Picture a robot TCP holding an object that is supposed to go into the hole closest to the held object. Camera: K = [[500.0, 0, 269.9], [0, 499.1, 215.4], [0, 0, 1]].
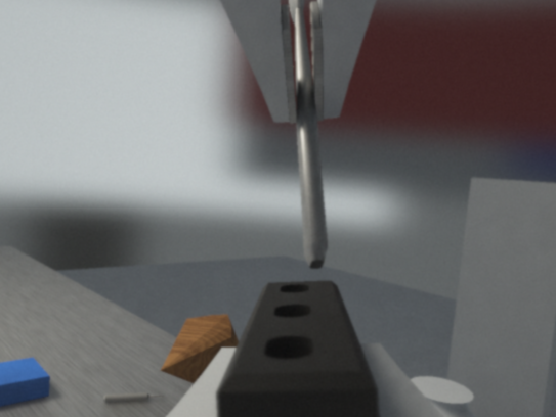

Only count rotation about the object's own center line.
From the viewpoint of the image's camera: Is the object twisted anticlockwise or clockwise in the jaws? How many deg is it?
Clockwise, 8°

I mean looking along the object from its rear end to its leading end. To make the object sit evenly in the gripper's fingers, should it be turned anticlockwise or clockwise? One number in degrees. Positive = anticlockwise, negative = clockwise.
-8

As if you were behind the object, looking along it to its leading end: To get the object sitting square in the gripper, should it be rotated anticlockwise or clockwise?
Clockwise

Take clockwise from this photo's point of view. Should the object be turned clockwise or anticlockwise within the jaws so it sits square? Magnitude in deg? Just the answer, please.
Anticlockwise, 8°
